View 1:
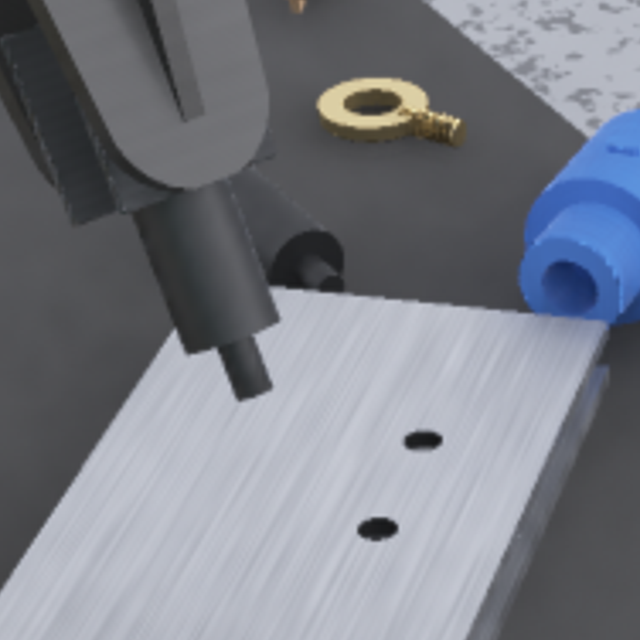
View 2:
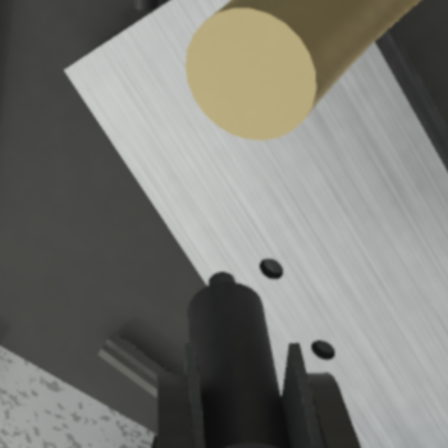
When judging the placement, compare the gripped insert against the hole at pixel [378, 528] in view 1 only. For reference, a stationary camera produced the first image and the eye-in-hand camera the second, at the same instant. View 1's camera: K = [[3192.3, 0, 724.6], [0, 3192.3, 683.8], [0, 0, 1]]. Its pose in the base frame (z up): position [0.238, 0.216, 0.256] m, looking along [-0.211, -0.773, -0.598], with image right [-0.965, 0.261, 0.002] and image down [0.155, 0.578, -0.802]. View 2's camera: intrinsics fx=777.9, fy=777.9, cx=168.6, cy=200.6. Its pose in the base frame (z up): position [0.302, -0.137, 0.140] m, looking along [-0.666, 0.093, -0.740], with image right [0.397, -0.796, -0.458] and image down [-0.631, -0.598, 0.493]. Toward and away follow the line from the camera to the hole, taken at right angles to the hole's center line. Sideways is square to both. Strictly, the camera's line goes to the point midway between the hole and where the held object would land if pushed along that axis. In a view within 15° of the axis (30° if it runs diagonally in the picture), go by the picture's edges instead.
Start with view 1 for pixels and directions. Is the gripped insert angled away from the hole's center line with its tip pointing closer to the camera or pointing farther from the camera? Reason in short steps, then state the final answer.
If it were straight, the gripped insert would be seen about 59° from end-on
It's seen about 84° from end-on
Its back end leans 84 - 59 = 25° farther from the camera, so its tip points closer to the camera
So: closer

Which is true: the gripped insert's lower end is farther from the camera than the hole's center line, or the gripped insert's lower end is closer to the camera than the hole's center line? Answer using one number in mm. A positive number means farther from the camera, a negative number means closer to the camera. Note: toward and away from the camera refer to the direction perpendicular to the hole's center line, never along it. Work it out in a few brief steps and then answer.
View 1: tip at (255, 395), hole at (378, 528)
View 2: tip at (221, 281), hole at (271, 268)
Let g be the gap along the axis, d the offset away from view 1's camera, and s the offset to the right in view 1
s ≈ -14.6 mm
In view 1 it looks 18.3 mm out along the axis: 0.83 g + 0.56 d + 0.01 s = 18.3
In view 2 it looks -6.2 mm across the axis (right is positive): 0.98 d - 0.21 s = -6.2
Solving: g = 28.6 mm, d = -9.5 mm
So: -9.5

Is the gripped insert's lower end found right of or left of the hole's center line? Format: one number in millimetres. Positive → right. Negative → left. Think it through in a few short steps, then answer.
Tip at (255, 395), hole at (378, 528)
Gap along the axis ≈ 28.5 mm
Pushed straight in, it lands at (273, 576)
Its miss has a component of 108.2 px left
Scale that way ≈ 7.41 px/mm
Offset = 108.2 / 7.41 = 14.6 mm
So: -14.6

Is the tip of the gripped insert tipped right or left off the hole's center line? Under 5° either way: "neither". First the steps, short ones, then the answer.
Tip at (255, 395)
20 mm back along its center line: (199, 248)
If it were straight, that would be at (241, 258)
The difference has a component of 42.8 px left
At about 7.98 px/mm, that's 42.8 / 7.98 = 5.4 mm
Its back end leans asin(5.4 / 20) = 16° that way, so its tip points right
So: right
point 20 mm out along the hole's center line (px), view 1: (368, 404)
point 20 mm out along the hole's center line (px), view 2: (235, 324)
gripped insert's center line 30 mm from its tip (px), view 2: (238, 411)
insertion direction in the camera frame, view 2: [0.46, -0.49, 0.74]
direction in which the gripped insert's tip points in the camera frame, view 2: [-0.03, -0.55, 0.83]
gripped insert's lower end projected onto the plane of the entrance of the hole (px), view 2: (277, 203)
